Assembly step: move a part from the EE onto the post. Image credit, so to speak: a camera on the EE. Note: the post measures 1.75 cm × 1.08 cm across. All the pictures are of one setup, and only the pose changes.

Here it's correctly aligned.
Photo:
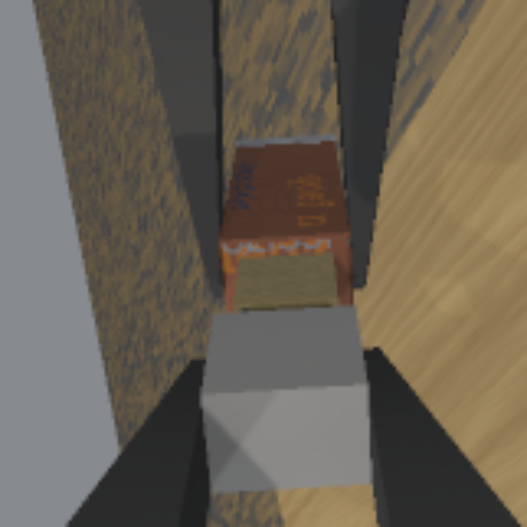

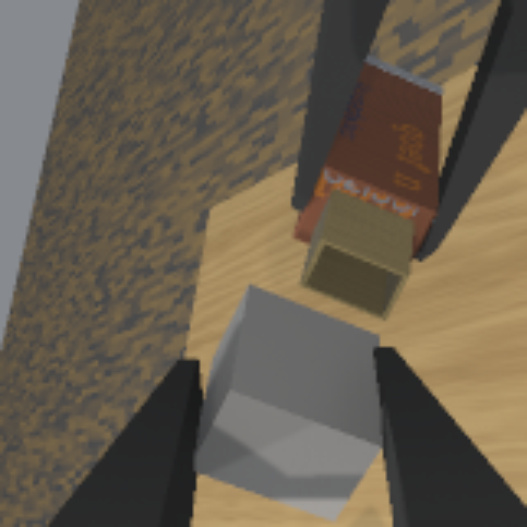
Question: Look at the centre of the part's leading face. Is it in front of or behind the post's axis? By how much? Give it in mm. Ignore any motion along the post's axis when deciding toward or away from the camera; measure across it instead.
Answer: in front, 1.3 mm
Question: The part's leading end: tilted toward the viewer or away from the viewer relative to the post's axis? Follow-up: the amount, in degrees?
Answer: toward, 1 degree
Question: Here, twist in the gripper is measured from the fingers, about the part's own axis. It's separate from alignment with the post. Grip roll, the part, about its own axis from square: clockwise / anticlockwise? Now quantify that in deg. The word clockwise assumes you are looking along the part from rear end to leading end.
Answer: clockwise, 27 degrees
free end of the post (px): (353, 280)
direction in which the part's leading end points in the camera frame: [0.04, -0.54, 0.84]

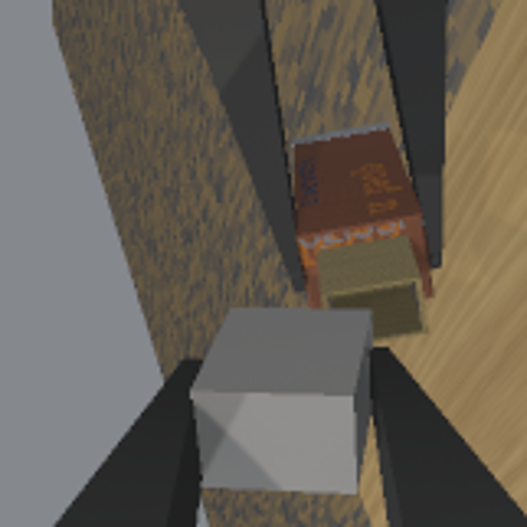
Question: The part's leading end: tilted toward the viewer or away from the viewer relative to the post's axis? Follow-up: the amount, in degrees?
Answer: toward, 1 degree
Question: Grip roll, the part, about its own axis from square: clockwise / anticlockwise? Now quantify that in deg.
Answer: 0 degrees
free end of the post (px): (375, 314)
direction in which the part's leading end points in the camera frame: [0.14, -0.42, 0.90]

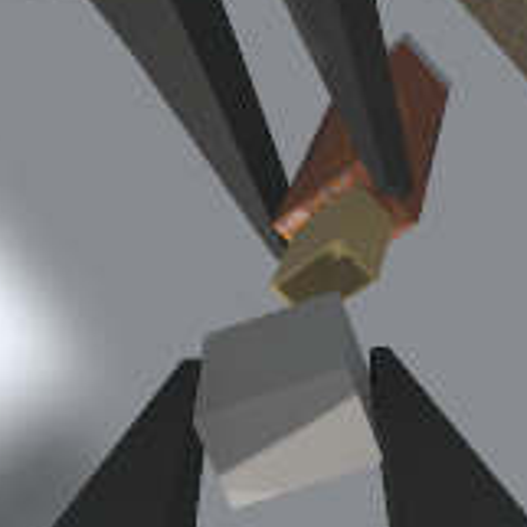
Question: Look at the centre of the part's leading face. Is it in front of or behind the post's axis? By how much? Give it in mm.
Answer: in front, 2.3 mm
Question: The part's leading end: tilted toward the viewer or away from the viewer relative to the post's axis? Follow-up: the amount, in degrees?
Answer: away, 14 degrees
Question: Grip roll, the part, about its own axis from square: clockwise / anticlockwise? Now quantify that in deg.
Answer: anticlockwise, 17 degrees
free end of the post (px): (323, 283)
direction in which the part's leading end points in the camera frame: [-0.02, -0.39, 0.92]

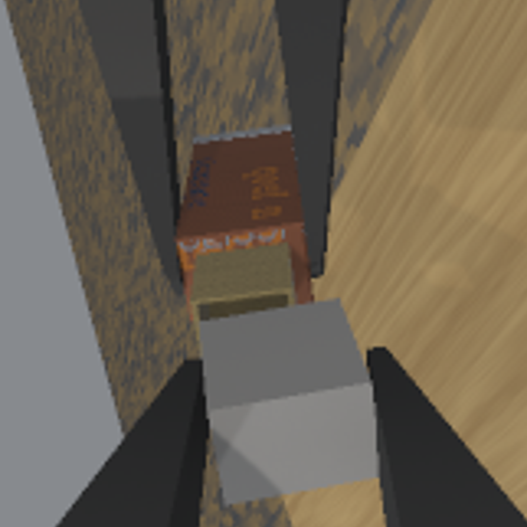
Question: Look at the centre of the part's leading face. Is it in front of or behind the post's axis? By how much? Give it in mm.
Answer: in front, 0.5 mm
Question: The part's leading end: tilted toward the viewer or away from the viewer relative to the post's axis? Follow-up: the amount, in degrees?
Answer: toward, 2 degrees
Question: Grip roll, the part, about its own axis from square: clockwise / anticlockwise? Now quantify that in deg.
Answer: anticlockwise, 4 degrees
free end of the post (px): (245, 322)
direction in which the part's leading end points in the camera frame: [-0.14, -0.42, 0.90]

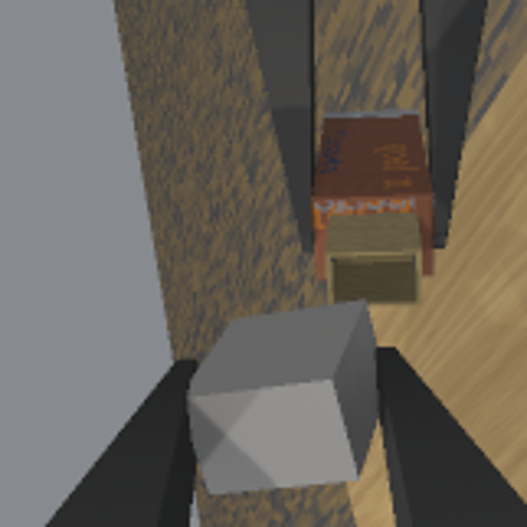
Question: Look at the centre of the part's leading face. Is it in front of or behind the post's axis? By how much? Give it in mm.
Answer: behind, 2.4 mm
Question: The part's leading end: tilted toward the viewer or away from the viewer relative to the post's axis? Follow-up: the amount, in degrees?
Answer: toward, 1 degree
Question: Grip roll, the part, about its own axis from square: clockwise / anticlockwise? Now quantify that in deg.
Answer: anticlockwise, 11 degrees
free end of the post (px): (374, 279)
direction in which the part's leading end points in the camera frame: [0.21, -0.39, 0.89]

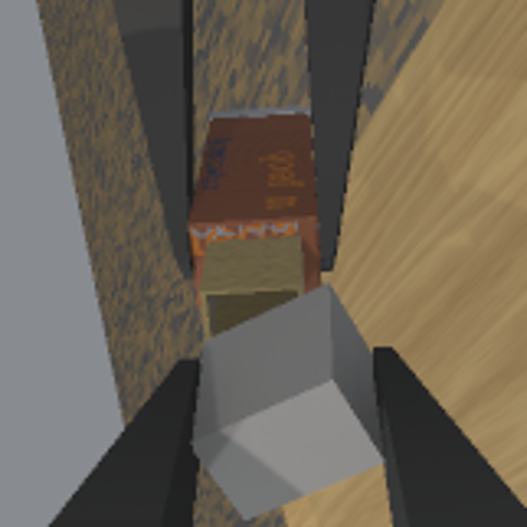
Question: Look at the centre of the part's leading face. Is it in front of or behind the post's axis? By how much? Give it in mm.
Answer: in front, 0.9 mm
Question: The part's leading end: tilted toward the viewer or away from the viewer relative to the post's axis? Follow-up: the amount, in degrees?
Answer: toward, 3 degrees
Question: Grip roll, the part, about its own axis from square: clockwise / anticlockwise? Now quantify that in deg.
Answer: anticlockwise, 25 degrees
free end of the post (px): (253, 317)
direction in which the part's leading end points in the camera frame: [0.00, -0.49, 0.87]

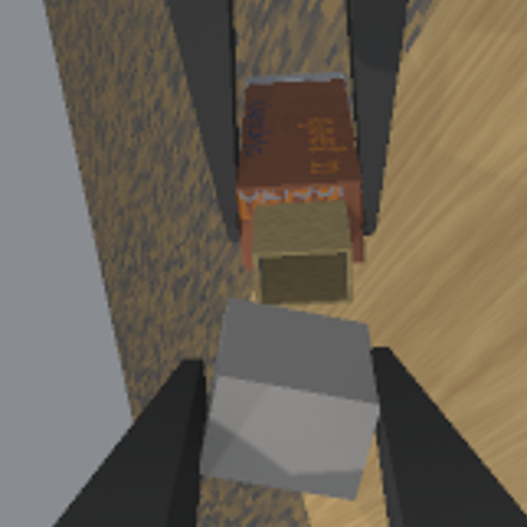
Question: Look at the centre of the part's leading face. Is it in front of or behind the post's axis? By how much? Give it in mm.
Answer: behind, 2.7 mm
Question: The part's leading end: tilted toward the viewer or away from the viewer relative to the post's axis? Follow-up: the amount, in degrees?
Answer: away, 5 degrees
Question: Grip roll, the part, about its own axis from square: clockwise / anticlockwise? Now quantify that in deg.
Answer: clockwise, 15 degrees
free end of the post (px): (303, 278)
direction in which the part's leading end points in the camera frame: [-0.02, -0.39, 0.92]
